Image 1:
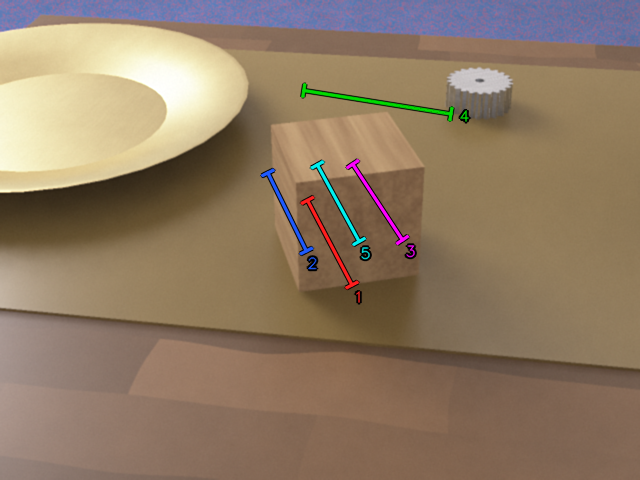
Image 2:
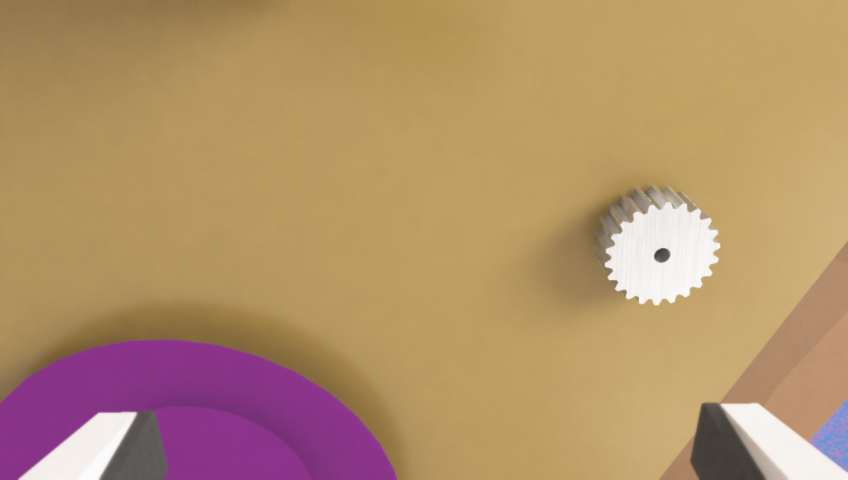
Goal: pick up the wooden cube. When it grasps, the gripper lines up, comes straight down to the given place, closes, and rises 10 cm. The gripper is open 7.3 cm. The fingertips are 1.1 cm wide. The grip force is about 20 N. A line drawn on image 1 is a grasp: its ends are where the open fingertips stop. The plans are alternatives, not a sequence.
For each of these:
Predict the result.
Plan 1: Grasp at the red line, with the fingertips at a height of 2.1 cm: A finger hits the wooden cube on the way in.
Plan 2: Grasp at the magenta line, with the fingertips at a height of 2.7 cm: It's held firmly, and lifts cleanly.
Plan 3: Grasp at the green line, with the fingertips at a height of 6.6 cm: The fingers miss it, and close on air.
